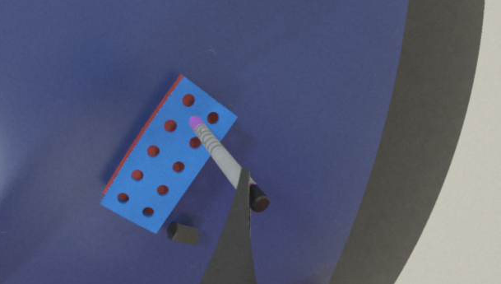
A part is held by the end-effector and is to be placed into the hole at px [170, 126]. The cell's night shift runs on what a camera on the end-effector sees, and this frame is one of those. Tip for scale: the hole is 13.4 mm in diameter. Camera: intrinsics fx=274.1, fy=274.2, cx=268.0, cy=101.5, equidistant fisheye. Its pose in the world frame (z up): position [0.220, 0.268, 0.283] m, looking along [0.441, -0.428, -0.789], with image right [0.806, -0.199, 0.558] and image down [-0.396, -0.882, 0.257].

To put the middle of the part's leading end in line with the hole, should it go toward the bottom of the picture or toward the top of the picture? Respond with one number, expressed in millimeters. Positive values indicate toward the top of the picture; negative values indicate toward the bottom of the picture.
-8.0

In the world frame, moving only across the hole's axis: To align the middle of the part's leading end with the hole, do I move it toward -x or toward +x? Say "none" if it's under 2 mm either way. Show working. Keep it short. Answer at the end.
Move to the right ≈ -21.4 mm, along [0.94, -0.30, 0.17]
Move toward the bottom of the picture ≈ 8.0 mm, along [-0.33, -0.94, 0.14]
x: -21.4 × 0.94 + 8.0 × -0.33 = -22.8 mm
Answer: -x

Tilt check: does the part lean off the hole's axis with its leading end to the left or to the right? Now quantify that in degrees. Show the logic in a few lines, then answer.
Leading end at [191, 116]
50 mm back along its center line: [206, 136]
If it were straight, that would be at [199, 127]
The difference has a component of 6.0 px to the right
At about 1.17 px/mm, that's 6.0 / 1.17 = 5.1 mm
Its tail end leans asin(5.1 / 50) = 6° that way, so its leading end points to the left
Answer: 6 deg left

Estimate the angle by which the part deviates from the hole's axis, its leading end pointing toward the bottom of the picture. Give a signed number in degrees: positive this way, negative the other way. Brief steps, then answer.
Leading end at [191, 116]
50 mm back along its center line: [206, 136]
If it were straight, that would be at [199, 127]
The difference has a component of 9.7 px toward the bottom of the picture
At about 1.16 px/mm, that's 9.7 / 1.16 = 8.4 mm
Its tail end leans asin(8.4 / 50) = 10° that way, so its leading end points toward the top of the picture
Answer: -10

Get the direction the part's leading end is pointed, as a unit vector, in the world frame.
[0.07, 0.01, -1.00]

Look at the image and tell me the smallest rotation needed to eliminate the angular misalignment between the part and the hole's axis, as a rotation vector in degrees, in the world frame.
[-11, -3, -1]
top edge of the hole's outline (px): [170, 119]
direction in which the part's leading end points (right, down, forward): [-0.50, -0.29, 0.82]

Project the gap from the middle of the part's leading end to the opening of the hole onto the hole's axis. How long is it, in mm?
Hard to tell from nearly end-on: about 0 to 16 mm. A side view would help.
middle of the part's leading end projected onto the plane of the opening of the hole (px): [191, 116]
